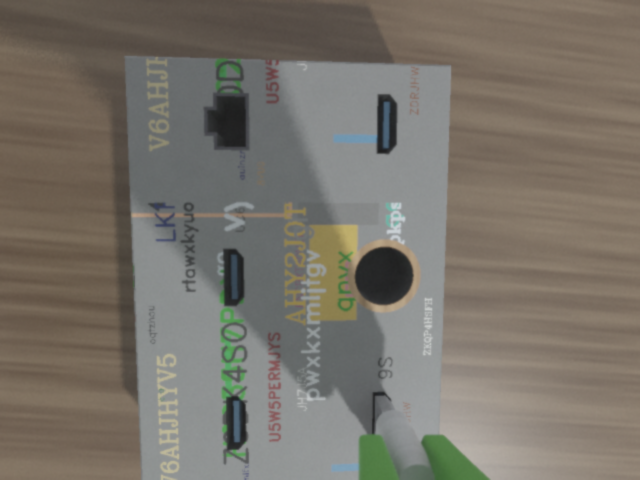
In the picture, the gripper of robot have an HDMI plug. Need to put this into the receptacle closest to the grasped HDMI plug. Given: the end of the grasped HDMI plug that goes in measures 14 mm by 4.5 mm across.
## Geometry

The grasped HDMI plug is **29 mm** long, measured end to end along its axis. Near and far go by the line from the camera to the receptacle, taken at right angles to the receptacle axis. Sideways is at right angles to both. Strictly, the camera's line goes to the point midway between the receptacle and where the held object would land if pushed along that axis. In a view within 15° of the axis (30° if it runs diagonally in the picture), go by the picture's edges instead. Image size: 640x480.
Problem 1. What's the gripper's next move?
It's lined up and straight, so slide it straight in.
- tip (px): [383, 421]
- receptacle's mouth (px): [381, 418]
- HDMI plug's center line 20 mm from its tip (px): [403, 470]
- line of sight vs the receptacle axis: 30.8°
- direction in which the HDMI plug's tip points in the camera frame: [-0.07, -0.09, 0.99]
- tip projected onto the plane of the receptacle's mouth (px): [381, 417]
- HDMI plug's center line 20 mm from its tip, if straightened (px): [404, 470]
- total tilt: 0.1°
